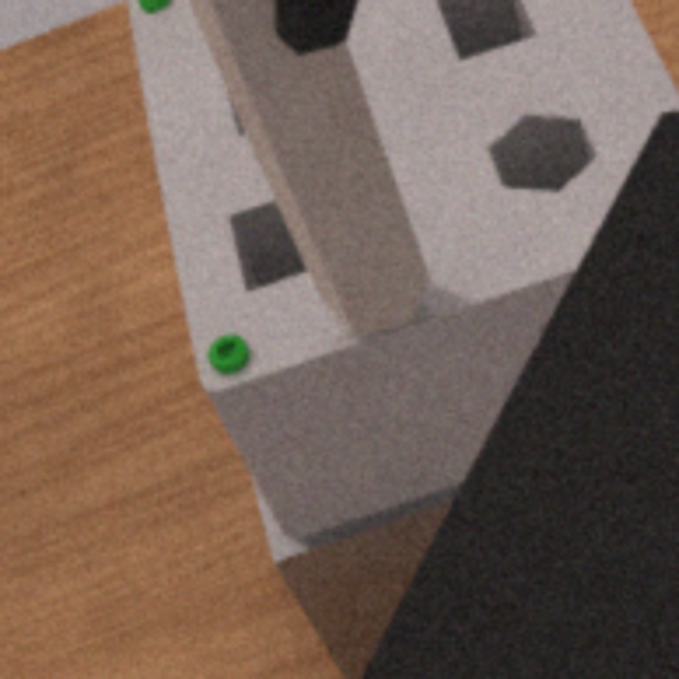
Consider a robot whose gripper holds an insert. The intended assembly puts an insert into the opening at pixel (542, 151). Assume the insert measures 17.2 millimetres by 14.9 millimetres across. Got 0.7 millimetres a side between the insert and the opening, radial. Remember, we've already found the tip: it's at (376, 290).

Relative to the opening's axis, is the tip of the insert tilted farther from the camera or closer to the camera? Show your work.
If it were straight, the insert would be seen about 41° from end-on
It's seen about 37° from end-on
Its top leans 41 - 37 = 4° closer to the camera, so its tip points farther from the camera
Answer: farther
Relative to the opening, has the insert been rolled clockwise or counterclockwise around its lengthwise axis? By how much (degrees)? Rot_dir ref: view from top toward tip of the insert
counterclockwise, 23°
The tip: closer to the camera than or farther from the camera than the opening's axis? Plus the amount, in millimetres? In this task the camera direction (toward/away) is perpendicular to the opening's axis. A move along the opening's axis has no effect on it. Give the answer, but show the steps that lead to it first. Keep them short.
Tip at (376, 290), opening at (542, 151)
Gap along the axis ≈ 6.0 mm
Pushed straight in, it lands at (385, 314)
Its miss has a component of 112.6 px closer to the camera
Scale that way ≈ 4.7 px/mm
Offset = 112.6 / 4.7 = 24.0 mm
Answer: closer, 24.0 mm
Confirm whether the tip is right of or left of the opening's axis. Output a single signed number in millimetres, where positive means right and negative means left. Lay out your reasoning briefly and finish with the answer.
Tip at (376, 290), opening at (542, 151)
Gap along the axis ≈ 6.0 mm
Pushed straight in, it lands at (385, 314)
Its miss has a component of 196.1 px left
Scale that way ≈ 6.23 px/mm
Offset = 196.1 / 6.23 = 31.5 mm
Answer: -31.5
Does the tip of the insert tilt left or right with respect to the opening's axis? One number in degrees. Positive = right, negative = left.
1
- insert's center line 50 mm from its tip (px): (289, 73)
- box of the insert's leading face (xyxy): [325, 247, 428, 334]
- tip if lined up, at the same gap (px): (536, 126)
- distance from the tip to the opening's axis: 39.5 mm
